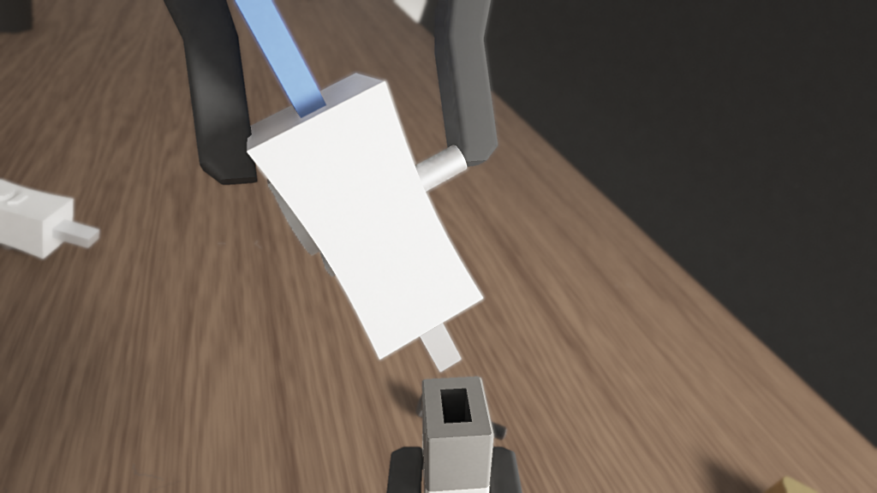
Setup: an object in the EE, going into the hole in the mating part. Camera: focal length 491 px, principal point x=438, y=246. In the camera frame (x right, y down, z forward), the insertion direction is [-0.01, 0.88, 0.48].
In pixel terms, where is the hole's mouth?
x=455, y=405
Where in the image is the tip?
x=443, y=354
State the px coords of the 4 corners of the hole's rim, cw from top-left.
x=440, y=389, x=466, y=388, x=472, y=421, x=443, y=423
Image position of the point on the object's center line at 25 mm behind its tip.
x=379, y=236
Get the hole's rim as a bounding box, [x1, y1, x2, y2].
[440, 388, 472, 423]
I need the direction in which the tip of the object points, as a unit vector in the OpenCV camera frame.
[0.38, 0.79, 0.48]
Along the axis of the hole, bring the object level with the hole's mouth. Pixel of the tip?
x=443, y=401
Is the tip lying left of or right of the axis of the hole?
Left
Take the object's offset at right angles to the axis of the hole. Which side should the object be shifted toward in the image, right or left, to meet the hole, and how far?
Right, 2 mm
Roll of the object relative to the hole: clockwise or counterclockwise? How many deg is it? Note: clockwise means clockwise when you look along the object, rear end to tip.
Counterclockwise, 16°
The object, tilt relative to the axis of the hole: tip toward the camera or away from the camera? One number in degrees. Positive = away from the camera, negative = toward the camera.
+3
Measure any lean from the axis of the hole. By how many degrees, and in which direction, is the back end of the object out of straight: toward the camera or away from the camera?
3°, toward the camera
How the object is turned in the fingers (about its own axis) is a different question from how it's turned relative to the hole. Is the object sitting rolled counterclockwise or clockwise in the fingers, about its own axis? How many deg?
Clockwise, 1°
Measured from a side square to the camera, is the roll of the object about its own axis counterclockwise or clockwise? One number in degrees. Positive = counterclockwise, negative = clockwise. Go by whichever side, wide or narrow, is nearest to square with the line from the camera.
+2
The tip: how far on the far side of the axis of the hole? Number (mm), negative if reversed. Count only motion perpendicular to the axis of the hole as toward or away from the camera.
+1
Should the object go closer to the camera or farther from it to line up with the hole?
Closer
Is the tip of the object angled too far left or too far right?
Too far right
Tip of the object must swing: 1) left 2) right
1
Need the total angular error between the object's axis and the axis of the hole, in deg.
23°
